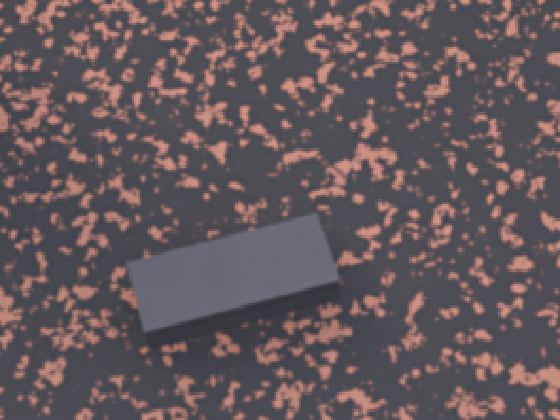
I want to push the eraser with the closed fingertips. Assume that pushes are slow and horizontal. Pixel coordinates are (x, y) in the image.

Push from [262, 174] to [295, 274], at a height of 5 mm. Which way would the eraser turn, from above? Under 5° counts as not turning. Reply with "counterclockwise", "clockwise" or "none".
clockwise
